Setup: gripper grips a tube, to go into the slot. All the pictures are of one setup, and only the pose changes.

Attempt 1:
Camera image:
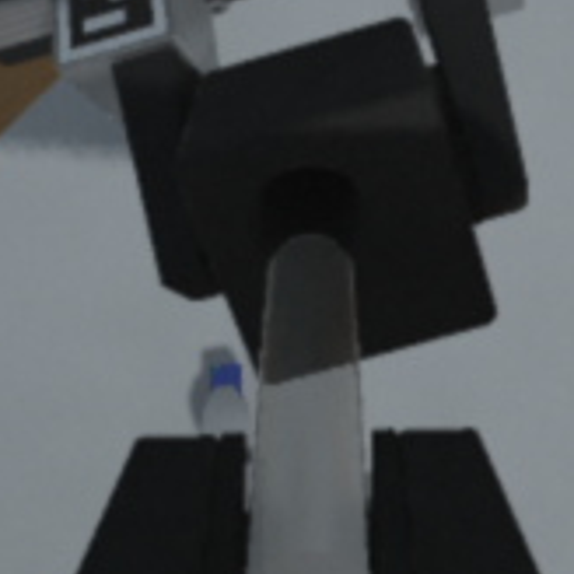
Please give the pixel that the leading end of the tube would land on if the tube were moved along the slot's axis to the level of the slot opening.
(310, 231)

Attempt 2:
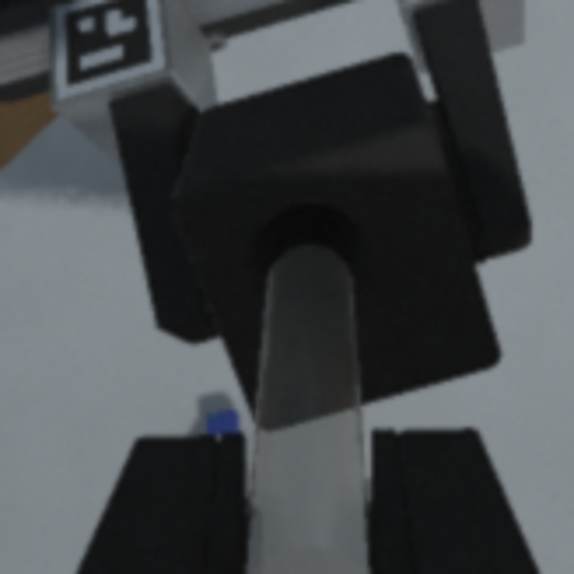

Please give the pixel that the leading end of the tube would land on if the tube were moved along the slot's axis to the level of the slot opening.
(309, 257)

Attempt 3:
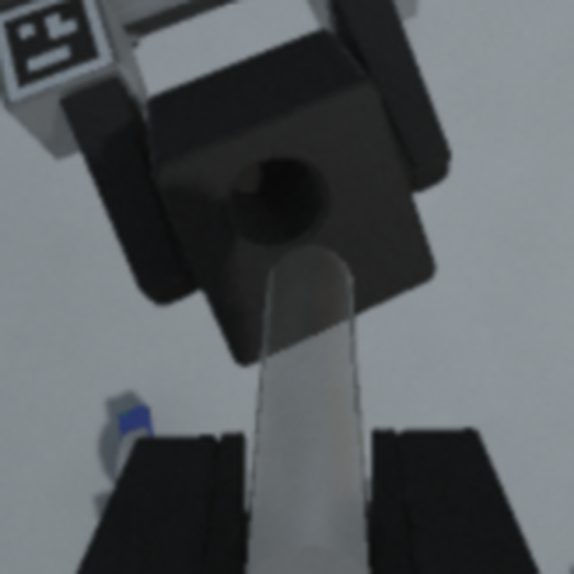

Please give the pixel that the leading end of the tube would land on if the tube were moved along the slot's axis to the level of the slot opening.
(275, 192)
